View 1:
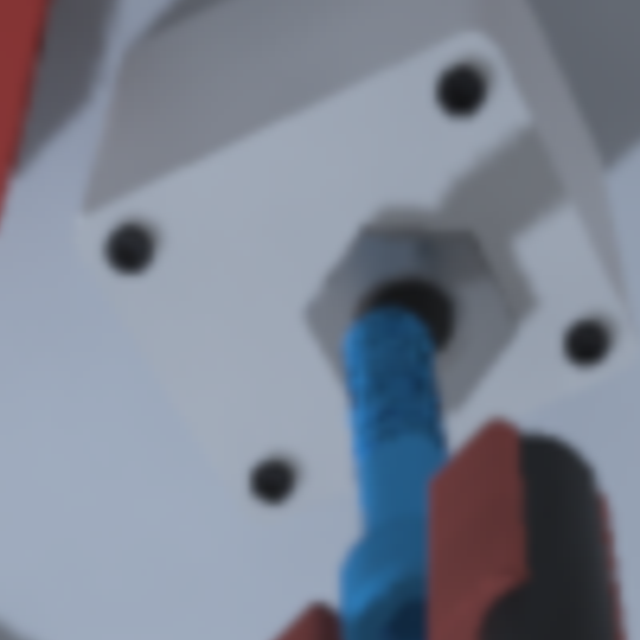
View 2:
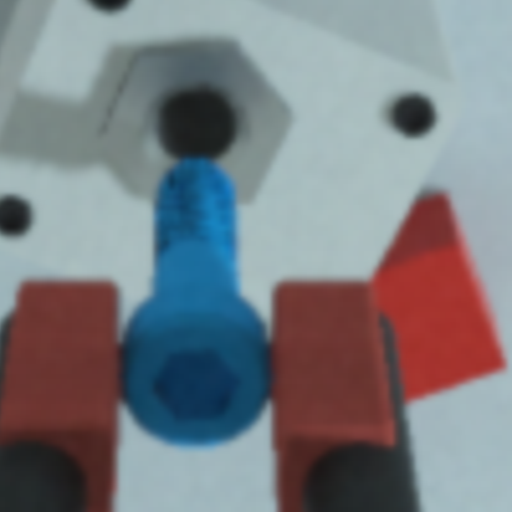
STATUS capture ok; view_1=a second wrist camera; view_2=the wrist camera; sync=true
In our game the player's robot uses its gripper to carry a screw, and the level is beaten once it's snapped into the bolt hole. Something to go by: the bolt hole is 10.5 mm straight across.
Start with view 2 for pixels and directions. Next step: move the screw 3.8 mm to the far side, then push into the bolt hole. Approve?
No. That move goes the wrong way. Swing the screw's rear end 5° to the far side, pivoting on its tip. Move the screw 3.8 mm to the near side. Then slide it straight in.
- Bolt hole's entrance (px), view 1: (411, 327)
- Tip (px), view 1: (386, 347)
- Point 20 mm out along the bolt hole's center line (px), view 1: (413, 411)
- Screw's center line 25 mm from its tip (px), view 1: (404, 473)
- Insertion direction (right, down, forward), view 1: [-0.02, -0.59, 0.81]
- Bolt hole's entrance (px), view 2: (196, 132)
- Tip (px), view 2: (195, 195)
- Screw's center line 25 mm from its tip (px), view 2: (195, 278)
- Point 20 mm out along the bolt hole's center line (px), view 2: (196, 206)
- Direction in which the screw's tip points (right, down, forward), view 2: [-0.01, -0.48, 0.88]
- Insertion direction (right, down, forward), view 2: [-0.01, -0.56, 0.83]
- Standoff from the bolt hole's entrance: 9.8 mm
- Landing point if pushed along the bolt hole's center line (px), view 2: (195, 160)
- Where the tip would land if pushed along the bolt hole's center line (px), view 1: (386, 307)
